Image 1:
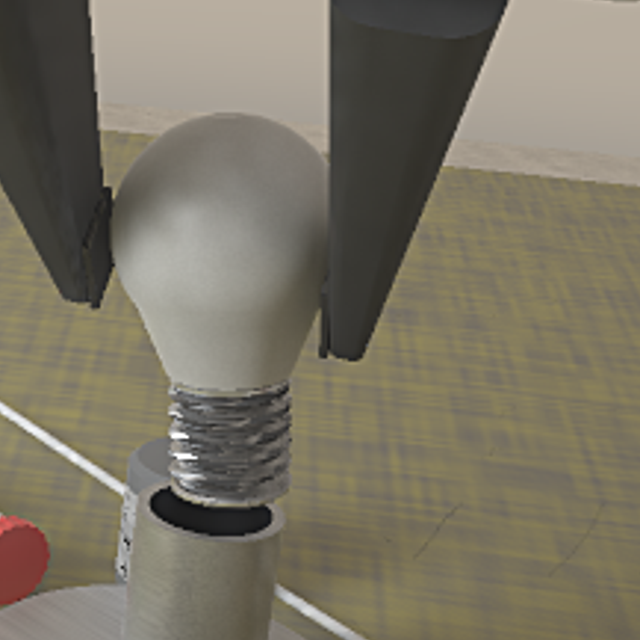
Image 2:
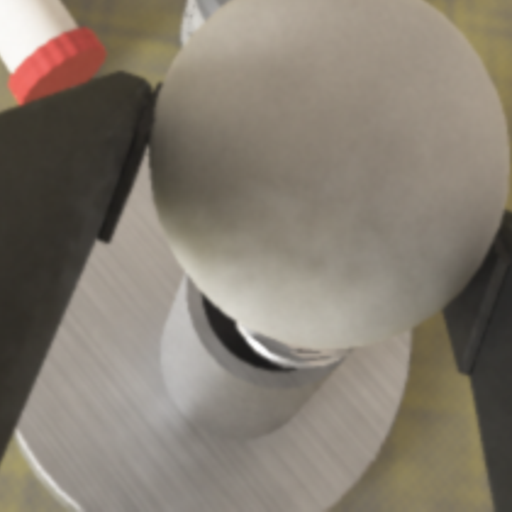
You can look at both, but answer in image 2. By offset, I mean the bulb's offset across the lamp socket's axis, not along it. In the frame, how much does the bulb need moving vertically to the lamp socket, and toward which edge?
2 mm, toward the top edge
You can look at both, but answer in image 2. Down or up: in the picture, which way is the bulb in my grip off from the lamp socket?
down
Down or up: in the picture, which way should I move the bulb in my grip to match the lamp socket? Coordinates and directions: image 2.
up
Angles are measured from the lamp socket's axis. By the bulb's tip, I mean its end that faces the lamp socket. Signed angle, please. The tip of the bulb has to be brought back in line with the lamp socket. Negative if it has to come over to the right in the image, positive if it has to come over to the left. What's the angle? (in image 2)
7°
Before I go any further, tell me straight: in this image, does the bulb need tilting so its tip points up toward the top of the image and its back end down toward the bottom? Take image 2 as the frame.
Yes
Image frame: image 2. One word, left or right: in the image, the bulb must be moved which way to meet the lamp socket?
left
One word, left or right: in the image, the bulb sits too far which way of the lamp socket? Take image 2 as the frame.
right
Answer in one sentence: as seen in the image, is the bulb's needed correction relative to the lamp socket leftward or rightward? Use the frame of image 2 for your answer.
Its needed correction is leftward.
